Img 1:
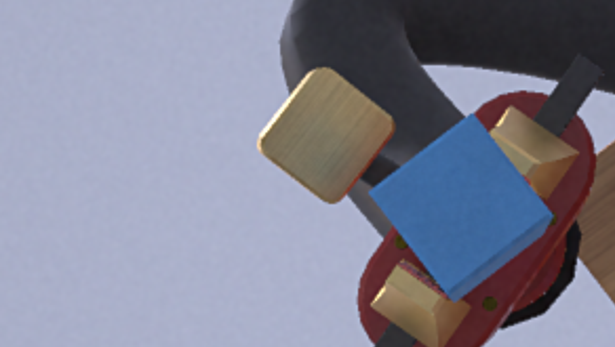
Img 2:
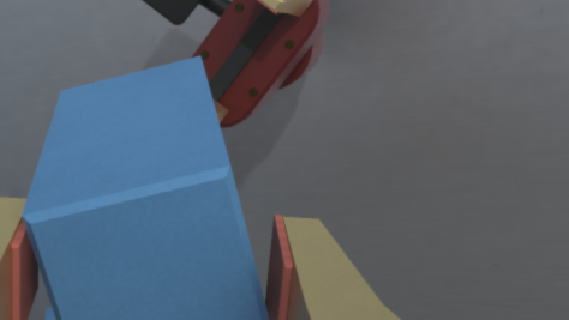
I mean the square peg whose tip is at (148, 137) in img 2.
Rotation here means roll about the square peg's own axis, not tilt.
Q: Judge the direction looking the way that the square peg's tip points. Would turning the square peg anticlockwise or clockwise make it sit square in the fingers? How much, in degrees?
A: clockwise, 17 deg

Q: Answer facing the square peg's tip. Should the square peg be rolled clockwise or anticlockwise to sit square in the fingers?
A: anticlockwise

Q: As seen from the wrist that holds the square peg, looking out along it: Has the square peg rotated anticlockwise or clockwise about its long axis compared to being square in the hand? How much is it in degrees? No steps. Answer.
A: anticlockwise, 17 deg

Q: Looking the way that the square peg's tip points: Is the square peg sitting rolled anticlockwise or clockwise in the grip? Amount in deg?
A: anticlockwise, 17 deg

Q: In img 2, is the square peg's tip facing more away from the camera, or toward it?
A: away
